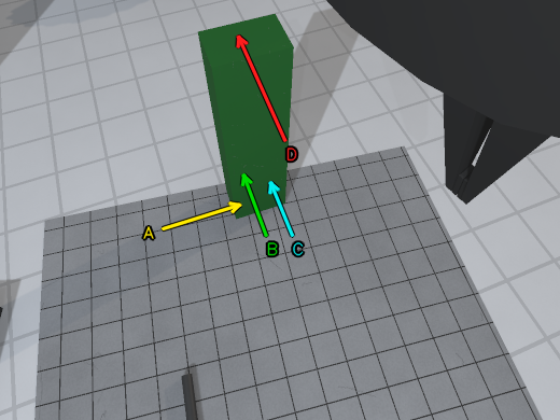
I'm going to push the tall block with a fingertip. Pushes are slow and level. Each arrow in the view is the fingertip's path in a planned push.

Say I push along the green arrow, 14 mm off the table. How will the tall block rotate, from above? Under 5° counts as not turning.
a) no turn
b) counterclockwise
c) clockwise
c
